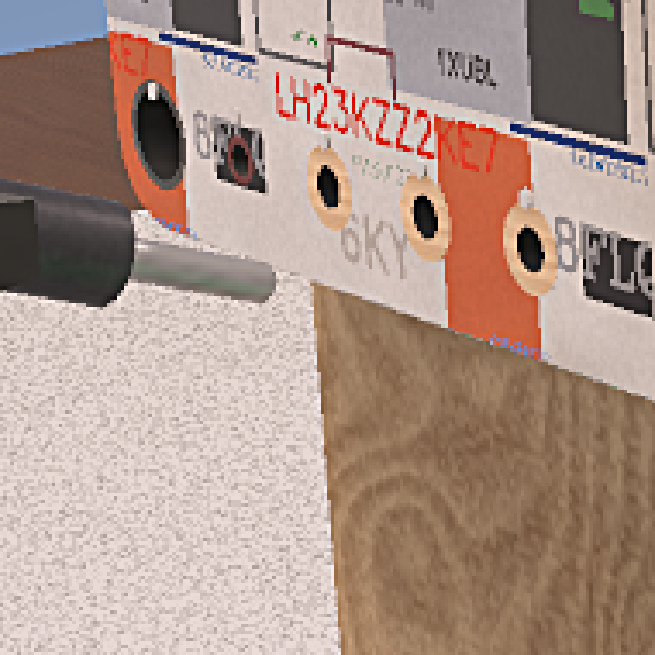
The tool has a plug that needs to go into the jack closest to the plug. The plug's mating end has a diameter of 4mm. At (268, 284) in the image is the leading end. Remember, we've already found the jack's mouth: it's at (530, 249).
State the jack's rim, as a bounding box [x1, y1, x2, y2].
[516, 225, 544, 273]
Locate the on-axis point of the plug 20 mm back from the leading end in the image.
(87, 250)
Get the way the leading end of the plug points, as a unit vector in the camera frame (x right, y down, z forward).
[0.78, 0.13, 0.62]
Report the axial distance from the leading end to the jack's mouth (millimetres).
28.1 mm
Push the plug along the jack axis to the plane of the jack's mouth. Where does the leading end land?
(513, 229)
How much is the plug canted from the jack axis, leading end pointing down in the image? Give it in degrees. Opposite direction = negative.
19
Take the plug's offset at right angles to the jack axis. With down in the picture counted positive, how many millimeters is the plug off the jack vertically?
-2.3 mm
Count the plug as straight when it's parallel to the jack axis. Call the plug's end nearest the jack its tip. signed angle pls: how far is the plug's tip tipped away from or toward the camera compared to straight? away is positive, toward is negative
+8°
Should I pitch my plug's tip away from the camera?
No.
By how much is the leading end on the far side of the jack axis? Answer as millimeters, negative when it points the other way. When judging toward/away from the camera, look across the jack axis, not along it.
2.2
